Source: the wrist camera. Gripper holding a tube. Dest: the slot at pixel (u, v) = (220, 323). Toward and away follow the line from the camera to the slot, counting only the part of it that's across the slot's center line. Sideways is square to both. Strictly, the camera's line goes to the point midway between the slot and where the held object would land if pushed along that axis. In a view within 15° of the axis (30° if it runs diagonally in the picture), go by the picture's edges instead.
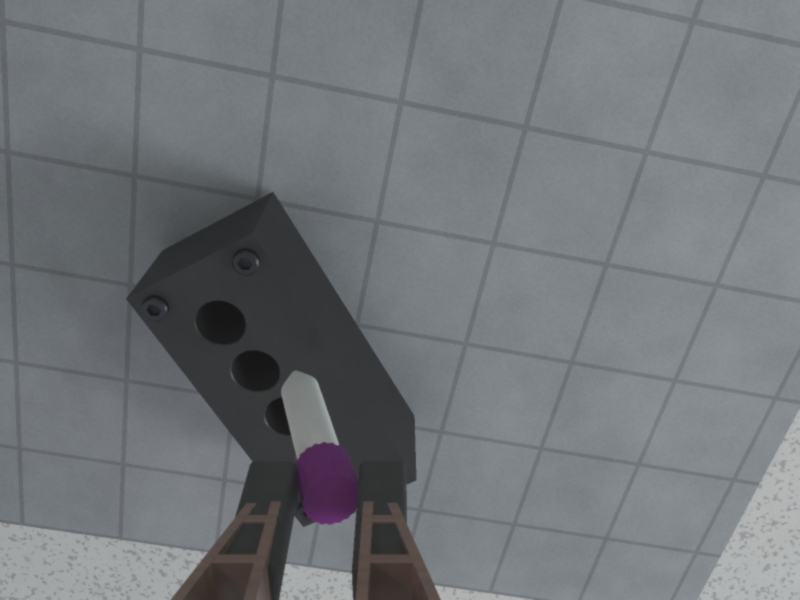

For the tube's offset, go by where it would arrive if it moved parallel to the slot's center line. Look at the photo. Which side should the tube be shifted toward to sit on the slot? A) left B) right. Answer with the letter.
A
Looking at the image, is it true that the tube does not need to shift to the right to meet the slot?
Yes
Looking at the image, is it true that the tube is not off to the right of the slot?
No
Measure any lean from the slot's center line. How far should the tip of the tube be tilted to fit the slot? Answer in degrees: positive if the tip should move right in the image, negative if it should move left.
+13.0°
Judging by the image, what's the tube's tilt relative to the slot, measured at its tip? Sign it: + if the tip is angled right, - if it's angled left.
-13.0°
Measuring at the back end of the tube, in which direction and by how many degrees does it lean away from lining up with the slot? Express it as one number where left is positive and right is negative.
-13.0°
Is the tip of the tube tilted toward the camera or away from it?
away
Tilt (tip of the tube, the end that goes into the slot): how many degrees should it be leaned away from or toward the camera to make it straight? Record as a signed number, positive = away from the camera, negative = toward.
-8.7°
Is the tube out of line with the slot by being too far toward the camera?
No
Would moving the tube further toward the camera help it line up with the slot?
Yes
